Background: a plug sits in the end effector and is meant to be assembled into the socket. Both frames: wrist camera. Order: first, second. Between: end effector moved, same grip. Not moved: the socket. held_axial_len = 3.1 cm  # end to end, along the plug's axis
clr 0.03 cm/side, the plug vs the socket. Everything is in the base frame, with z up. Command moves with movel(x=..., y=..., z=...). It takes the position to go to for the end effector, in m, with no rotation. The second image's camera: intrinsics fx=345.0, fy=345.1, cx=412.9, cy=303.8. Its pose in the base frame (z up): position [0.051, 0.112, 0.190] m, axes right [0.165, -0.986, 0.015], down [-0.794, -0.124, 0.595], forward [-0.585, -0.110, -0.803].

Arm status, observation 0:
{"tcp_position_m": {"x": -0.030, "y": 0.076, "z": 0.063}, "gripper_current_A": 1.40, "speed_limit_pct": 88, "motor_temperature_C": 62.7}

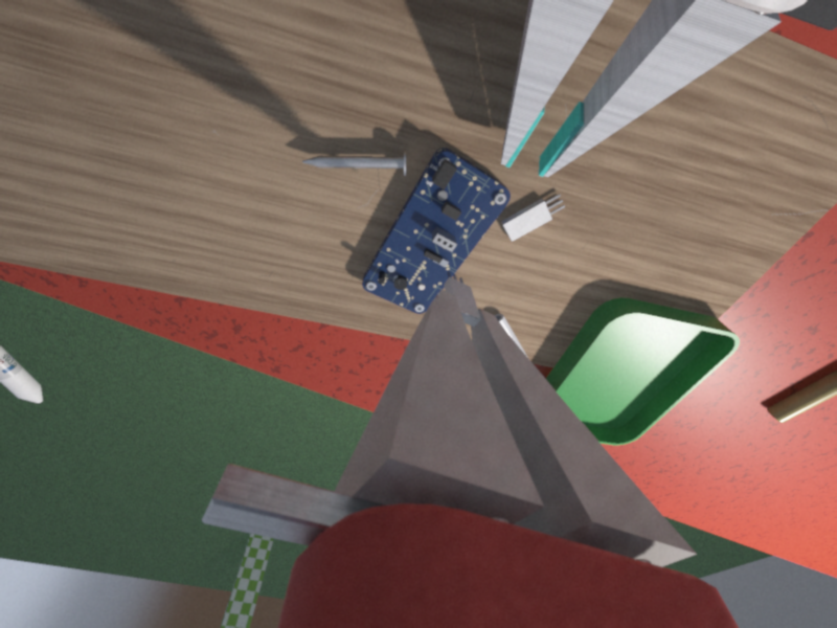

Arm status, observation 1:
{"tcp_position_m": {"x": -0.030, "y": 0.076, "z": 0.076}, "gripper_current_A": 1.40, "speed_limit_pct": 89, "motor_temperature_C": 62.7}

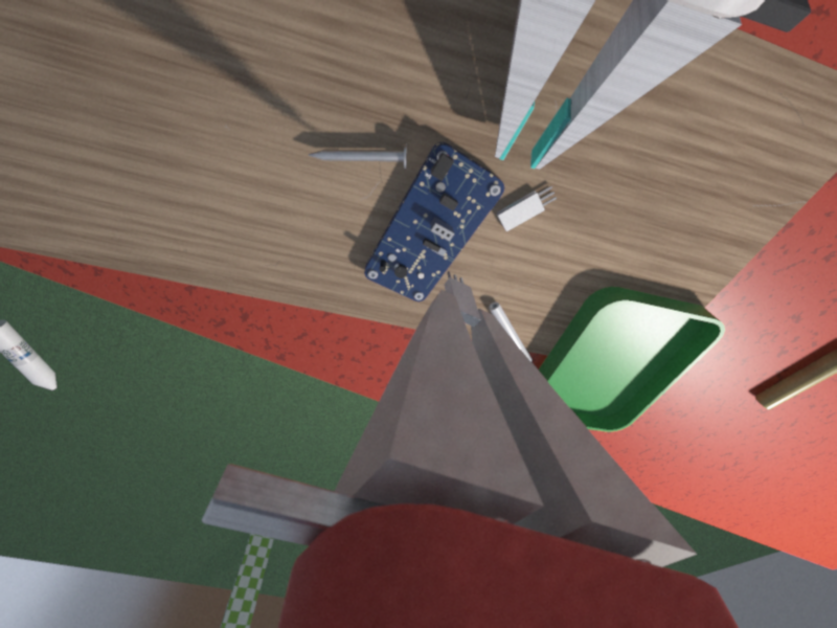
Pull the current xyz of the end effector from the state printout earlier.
{"x": -0.030, "y": 0.076, "z": 0.076}
